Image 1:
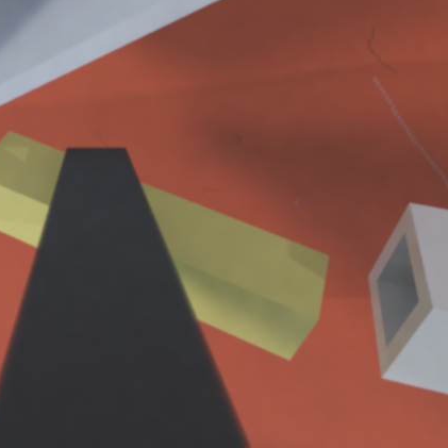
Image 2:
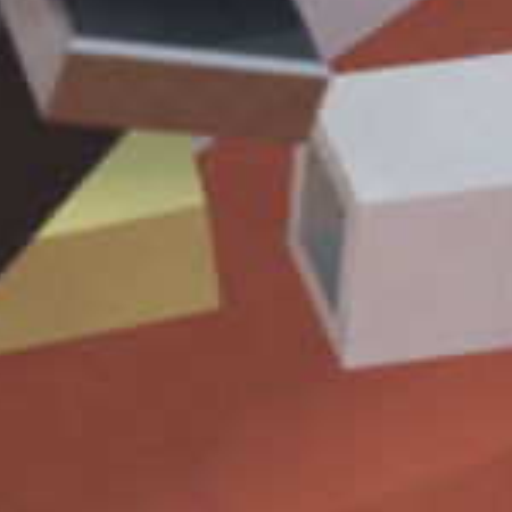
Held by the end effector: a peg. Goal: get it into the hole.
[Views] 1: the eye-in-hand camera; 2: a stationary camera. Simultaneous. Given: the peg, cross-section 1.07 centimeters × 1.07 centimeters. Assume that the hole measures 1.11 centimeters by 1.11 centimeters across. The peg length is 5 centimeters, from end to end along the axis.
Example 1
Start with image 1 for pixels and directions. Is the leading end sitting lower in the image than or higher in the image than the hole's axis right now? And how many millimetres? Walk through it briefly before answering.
Leading end at (309, 308), hole at (395, 289)
Gap along the axis ≈ 10.7 mm
Pushed straight in, it lands at (394, 327)
Its miss has a component of 36.9 px toward the bottom of the picture
Scale that way ≈ 7.68 px/mm
Offset = 36.9 / 7.68 = 4.8 mm
So: lower, 4.8 mm
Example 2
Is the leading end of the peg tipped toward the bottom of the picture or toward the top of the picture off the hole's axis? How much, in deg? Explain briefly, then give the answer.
Leading end at (309, 308)
30 mm back along its center line: (106, 223)
If it were straight, that would be at (94, 260)
The difference has a component of 38.6 px toward the top of the picture
At about 6.87 px/mm, that's 38.6 / 6.87 = 5.6 mm
Its tail end leans asin(5.6 / 30) = 11° that way, so its leading end points toward the bottom of the picture
So: down, 11°
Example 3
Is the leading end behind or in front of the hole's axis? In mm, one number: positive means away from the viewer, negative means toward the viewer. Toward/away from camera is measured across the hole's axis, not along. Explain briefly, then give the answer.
Image 1: leading end at (309, 308), hole at (395, 289)
Image 2: leading end at (202, 214), hole at (322, 224)
Let g be the gap along the axis, d the offset away from image 1's camera, and s the offset downward in image 1
s ≈ 4.8 mm
In image 1 it looks 9.7 mm out along the axis: 0.94 g + 0.33 d - 0.01 s = 9.7
In image 2 it looks -2.0 mm across the axis (down is positive): 0.97 d - 0.23 s = -2.0
Solving: g = 10.7 mm, d = -0.9 mm
So: -0.9
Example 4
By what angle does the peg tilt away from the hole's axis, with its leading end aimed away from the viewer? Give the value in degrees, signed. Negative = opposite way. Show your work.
If it were straight, the peg would be seen about 78° from end-on
It's seen about 79° from end-on
Its tail end leans 79 - 78 = 1° away from the viewer, so its leading end points toward the viewer
So: -1
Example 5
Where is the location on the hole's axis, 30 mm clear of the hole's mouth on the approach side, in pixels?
(173, 242)
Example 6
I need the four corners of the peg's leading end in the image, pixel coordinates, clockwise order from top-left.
(329, 255), (318, 319), (289, 360), (301, 298)
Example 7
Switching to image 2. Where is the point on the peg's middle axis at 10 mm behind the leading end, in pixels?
(77, 239)
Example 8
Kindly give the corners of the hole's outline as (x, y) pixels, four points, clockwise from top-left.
(308, 128), (346, 211), (336, 320), (298, 237)
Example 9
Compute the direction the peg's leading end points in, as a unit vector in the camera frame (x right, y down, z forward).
[0.98, -0.19, -0.10]
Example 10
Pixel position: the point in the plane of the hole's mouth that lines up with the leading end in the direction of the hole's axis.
(333, 197)
